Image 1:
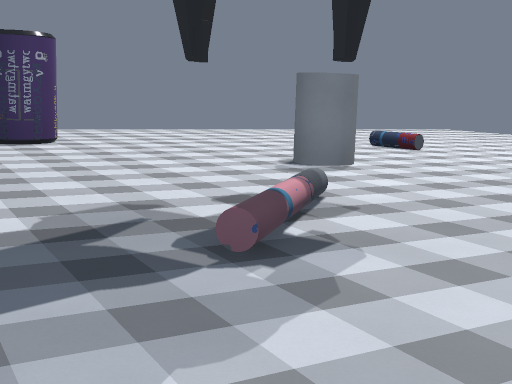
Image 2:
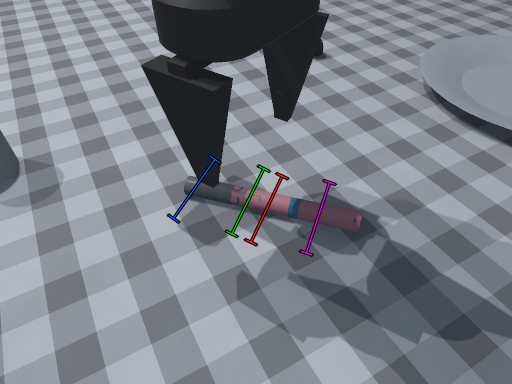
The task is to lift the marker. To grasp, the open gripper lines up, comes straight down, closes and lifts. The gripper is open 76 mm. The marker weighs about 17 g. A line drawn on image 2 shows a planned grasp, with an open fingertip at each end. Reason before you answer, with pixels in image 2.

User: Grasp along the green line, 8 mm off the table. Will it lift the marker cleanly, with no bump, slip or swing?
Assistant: Open fingertips: (231, 233) and (263, 168)
Way in: clear.
The fingers overlap it by 8 mm from their tips.
Width at the pads: 15 mm
Once gripped, the pads press on it about 5° from head-on.
Weight: about 17 g
Center of mass: (269, 202), 17 mm horizontally from the middle of where it's gripped
The pads can hold that.
Answer: Yes
